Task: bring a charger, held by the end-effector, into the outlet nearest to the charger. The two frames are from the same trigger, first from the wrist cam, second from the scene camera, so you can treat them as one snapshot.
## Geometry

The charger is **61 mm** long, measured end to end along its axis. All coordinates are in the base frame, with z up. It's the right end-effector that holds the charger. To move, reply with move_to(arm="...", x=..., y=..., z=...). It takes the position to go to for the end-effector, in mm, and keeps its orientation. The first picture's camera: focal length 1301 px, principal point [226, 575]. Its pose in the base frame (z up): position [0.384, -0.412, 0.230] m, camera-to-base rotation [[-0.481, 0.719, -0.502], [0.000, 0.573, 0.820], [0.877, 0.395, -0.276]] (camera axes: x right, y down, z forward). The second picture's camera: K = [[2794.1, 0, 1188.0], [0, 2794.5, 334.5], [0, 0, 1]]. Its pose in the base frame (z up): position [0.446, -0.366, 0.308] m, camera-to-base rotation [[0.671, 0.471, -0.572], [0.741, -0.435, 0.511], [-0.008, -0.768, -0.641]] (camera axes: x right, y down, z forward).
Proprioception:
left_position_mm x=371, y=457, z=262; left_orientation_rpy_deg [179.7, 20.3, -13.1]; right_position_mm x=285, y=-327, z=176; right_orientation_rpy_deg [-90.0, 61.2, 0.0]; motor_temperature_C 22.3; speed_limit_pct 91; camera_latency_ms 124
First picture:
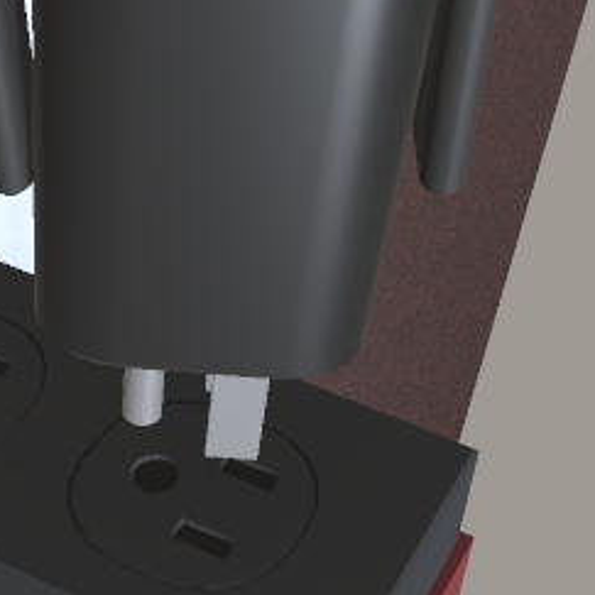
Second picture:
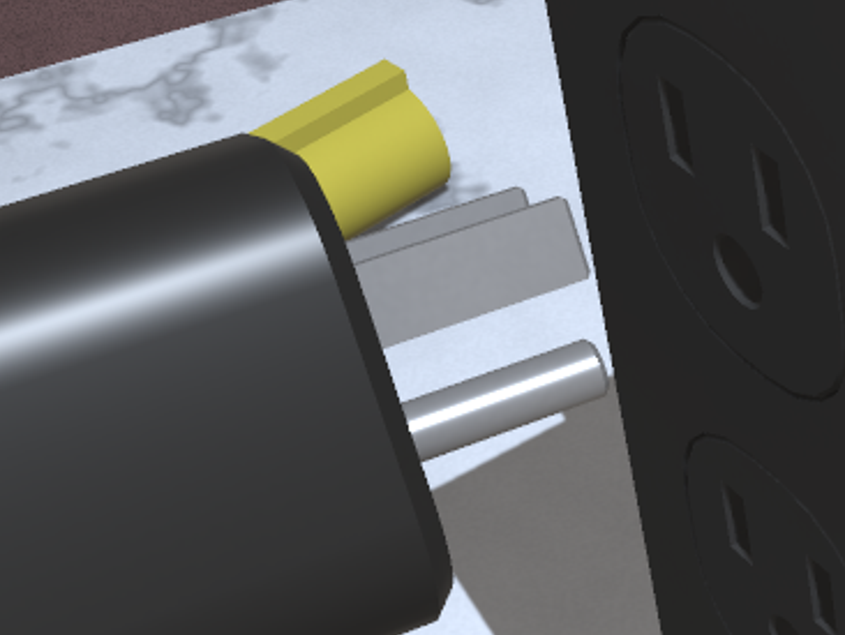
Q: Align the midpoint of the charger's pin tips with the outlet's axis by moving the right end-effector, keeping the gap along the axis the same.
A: move_to(arm="right", x=285, y=-327, z=176)
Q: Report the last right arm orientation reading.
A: [-90.0, 61.2, 0.0]
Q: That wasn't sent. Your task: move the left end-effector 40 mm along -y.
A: move_to(arm="left", x=371, y=417, z=262)
